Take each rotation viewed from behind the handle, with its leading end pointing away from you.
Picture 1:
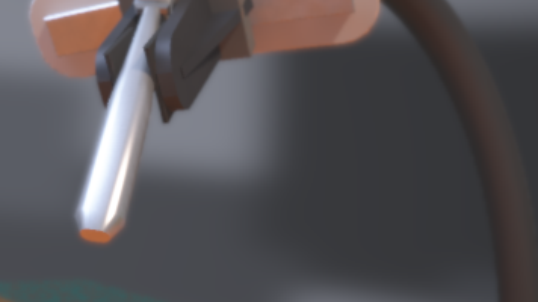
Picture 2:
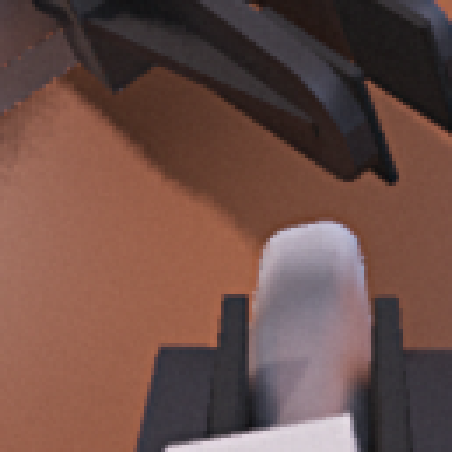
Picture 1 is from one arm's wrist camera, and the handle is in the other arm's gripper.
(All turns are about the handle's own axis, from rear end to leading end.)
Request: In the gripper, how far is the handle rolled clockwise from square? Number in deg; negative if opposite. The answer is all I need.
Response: -12.8
